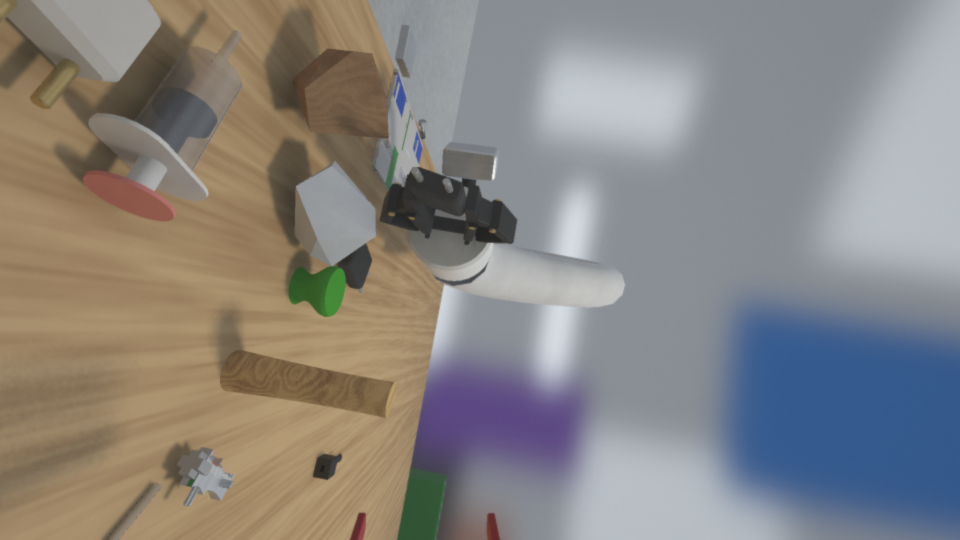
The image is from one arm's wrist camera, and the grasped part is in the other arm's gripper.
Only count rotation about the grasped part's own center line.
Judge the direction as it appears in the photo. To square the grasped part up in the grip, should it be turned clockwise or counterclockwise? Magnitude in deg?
Counterclockwise, 10°

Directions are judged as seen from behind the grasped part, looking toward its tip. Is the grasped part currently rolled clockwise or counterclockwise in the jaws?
Counterclockwise
